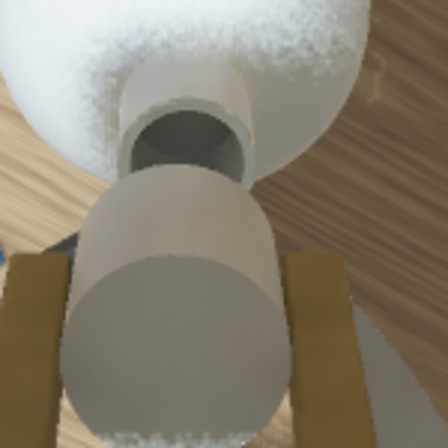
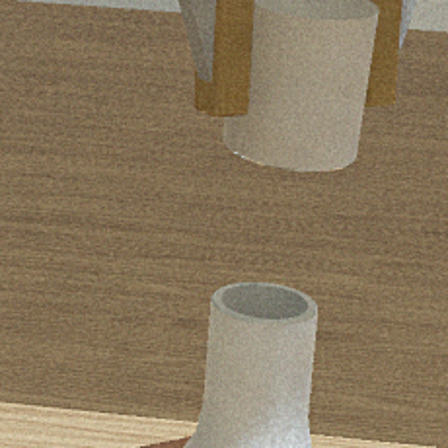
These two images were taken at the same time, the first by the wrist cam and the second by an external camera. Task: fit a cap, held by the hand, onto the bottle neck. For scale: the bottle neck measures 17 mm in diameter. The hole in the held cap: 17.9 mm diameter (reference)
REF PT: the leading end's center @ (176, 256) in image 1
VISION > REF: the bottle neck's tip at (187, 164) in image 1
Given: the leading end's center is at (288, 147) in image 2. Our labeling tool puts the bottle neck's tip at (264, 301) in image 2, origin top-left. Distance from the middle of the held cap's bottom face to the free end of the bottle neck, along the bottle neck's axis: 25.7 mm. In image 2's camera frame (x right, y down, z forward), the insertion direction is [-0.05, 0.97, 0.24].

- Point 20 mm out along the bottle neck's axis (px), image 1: (190, 238)
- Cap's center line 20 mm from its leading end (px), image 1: (175, 343)
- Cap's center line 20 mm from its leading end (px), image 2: (306, 24)
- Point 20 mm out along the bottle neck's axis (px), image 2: (274, 182)
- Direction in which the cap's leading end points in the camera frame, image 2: [-0.09, 0.95, 0.29]
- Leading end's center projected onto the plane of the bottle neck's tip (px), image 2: (275, 301)
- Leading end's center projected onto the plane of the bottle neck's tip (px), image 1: (173, 158)
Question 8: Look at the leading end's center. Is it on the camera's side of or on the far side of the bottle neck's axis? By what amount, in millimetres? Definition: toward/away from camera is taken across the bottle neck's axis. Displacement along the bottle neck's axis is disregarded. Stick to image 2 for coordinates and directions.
0 mm
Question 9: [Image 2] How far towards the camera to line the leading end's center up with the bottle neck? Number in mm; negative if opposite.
0
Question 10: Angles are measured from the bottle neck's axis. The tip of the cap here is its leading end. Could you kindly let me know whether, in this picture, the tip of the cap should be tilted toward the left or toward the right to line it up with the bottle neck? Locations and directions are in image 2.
The tip should be tilted toward the right.
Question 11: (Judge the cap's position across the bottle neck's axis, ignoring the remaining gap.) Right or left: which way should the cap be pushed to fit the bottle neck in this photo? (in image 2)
It should be pushed to the left.
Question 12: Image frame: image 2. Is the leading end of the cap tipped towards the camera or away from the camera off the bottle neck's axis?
Away
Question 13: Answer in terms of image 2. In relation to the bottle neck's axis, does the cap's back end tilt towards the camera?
Yes
